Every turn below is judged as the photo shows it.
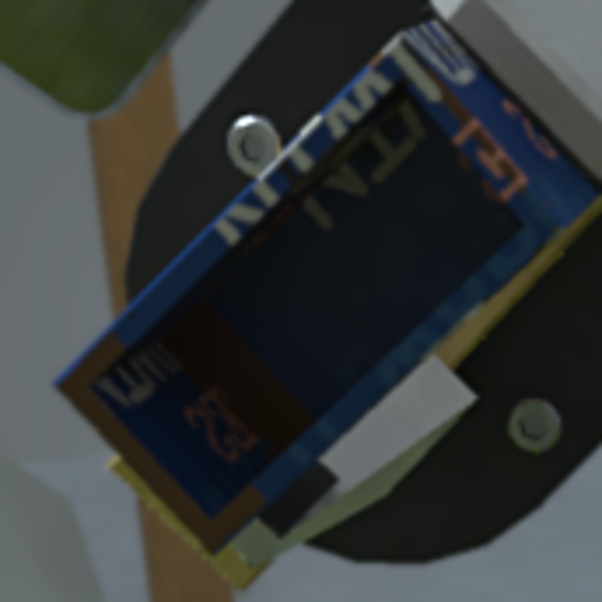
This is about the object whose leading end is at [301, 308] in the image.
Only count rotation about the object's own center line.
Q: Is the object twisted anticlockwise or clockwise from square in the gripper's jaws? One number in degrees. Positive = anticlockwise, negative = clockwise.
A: -4
